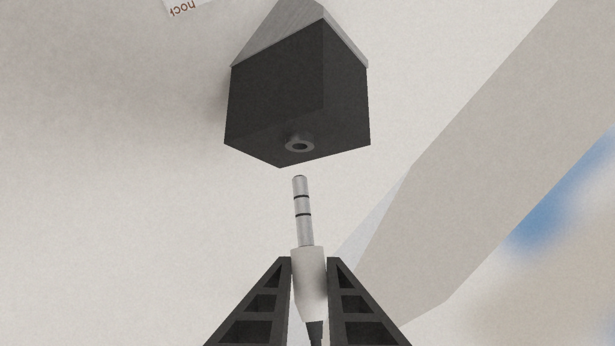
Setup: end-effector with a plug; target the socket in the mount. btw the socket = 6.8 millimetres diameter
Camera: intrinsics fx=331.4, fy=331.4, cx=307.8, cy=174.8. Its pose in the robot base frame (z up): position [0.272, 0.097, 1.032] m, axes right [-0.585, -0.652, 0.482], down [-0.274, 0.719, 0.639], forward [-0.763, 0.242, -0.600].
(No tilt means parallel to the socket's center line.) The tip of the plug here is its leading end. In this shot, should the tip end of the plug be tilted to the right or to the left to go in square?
It should be tilted to the right.
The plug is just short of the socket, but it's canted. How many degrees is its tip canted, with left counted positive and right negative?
+7°
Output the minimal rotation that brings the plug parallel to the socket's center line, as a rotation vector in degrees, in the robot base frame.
[-7, 2, -1]
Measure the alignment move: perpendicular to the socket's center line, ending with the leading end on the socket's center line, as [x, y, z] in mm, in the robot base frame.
[0.1, 0.0, 0.0]
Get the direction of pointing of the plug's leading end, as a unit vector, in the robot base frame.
[0.04, -0.51, -0.86]
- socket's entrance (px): (299, 146)
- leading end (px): (299, 176)
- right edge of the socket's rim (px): (307, 146)
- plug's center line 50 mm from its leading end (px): (312, 304)
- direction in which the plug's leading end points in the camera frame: [-0.11, -0.93, 0.36]
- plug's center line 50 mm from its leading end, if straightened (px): (296, 304)
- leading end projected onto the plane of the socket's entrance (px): (299, 146)
